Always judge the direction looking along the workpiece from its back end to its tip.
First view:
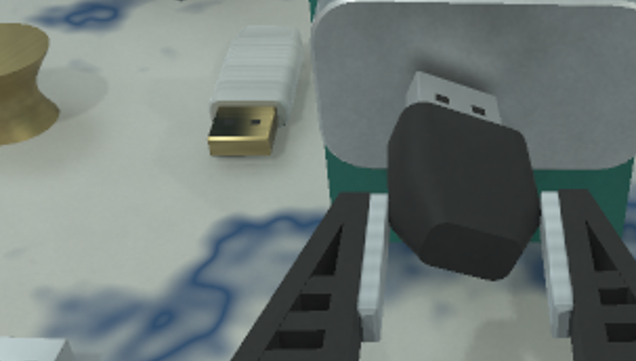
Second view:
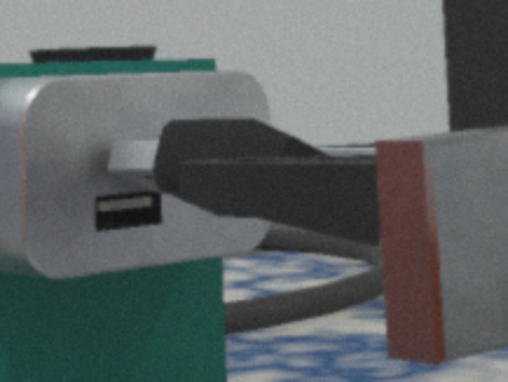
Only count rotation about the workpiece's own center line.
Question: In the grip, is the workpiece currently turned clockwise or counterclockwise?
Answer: Clockwise
